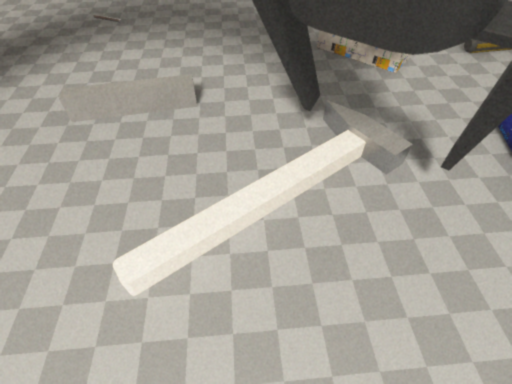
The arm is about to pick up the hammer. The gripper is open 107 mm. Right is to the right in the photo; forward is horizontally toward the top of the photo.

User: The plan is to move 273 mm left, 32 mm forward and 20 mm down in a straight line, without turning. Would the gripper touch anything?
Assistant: Yes.
